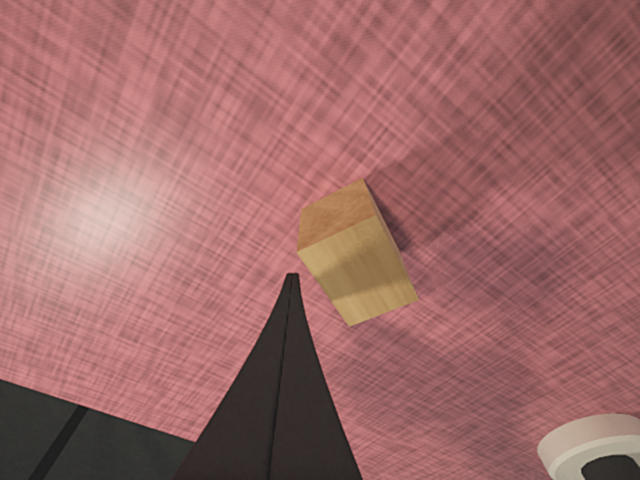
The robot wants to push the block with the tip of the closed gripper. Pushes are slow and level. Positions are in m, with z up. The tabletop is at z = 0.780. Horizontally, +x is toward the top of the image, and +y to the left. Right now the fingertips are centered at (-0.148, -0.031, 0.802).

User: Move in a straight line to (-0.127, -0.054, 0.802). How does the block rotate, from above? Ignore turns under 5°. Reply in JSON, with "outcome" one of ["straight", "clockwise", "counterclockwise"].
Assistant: {"outcome": "clockwise"}

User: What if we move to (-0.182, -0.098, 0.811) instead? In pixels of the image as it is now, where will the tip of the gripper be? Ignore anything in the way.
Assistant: (420, 337)

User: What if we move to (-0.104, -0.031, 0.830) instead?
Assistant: (281, 227)
